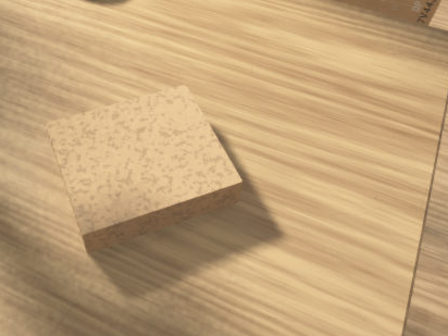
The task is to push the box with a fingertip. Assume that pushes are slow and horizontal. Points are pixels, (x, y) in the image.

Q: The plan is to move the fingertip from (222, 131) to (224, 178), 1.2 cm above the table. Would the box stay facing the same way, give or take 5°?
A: No.
